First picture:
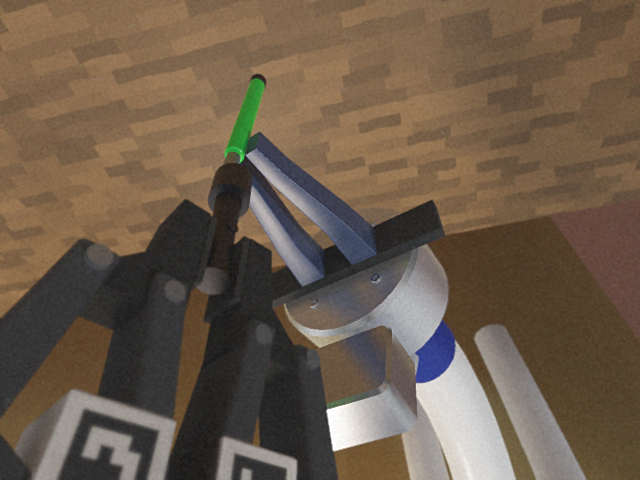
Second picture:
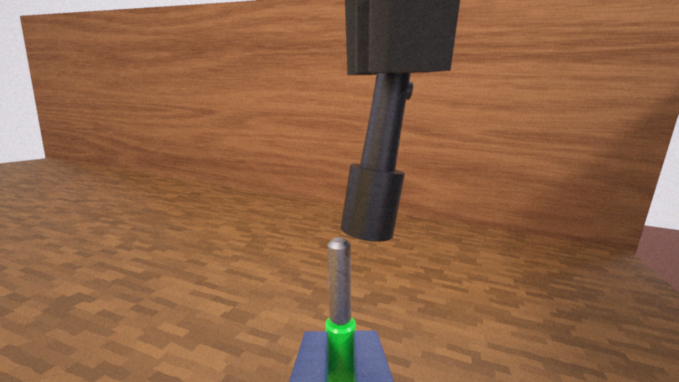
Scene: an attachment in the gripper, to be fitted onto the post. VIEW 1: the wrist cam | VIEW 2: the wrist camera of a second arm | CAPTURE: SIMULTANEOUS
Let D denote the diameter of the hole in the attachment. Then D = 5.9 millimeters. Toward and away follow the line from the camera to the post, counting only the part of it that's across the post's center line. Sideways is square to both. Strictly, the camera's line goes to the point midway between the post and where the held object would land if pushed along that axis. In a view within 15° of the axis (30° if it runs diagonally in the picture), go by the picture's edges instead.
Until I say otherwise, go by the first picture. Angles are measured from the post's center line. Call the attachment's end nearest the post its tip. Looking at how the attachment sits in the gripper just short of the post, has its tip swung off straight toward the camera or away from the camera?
Its tip has swung 10° away from the camera.
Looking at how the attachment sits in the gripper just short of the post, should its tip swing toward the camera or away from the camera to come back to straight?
Its tip should swing 10° toward the camera.
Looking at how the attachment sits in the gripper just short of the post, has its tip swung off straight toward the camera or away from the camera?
Its tip has swung 10° away from the camera.
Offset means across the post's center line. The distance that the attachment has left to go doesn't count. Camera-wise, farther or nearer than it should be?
Nearer
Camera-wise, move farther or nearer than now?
Farther
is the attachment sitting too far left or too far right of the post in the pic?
too far right
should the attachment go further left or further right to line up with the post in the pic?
further left
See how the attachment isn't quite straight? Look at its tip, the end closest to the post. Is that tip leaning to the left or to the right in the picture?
Left
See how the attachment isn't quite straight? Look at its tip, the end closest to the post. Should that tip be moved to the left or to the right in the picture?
Right
